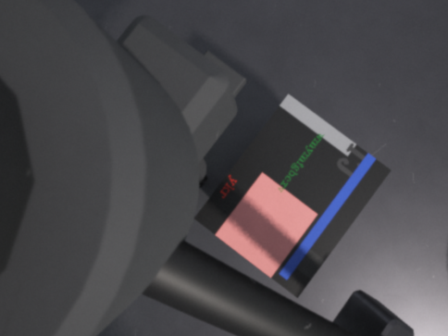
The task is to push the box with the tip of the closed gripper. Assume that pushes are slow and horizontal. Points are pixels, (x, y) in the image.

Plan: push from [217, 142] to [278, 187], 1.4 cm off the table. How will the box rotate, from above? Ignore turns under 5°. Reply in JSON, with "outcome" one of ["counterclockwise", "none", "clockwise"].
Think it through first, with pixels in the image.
In the image, it goes mostly right.
The center of mass is at [285, 191].
The push's line passes through the center of mass.
Pushing right, through the center of mass, slides it with almost no turn.
Answer: {"outcome": "none"}
